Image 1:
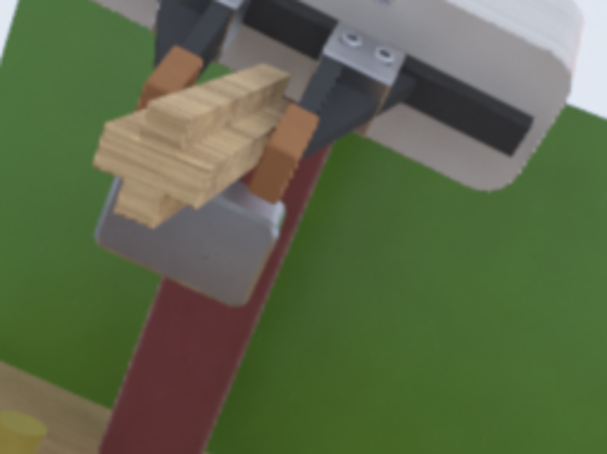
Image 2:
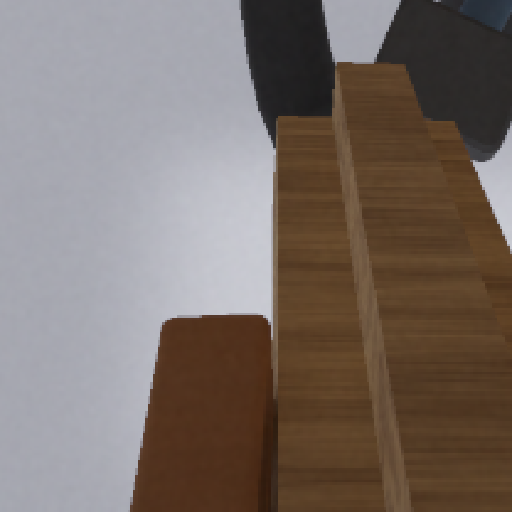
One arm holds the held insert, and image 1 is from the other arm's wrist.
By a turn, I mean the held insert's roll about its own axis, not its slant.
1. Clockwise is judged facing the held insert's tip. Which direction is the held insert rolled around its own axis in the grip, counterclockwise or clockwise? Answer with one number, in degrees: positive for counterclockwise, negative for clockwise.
5
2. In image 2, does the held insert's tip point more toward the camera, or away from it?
Away
